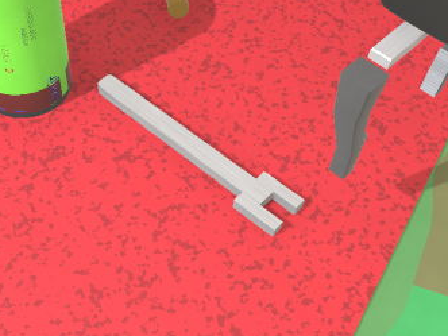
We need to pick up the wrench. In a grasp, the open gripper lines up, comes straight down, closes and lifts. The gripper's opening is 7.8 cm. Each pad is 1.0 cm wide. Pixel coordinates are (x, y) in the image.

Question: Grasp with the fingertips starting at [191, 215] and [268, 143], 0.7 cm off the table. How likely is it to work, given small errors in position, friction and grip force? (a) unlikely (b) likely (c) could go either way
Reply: c
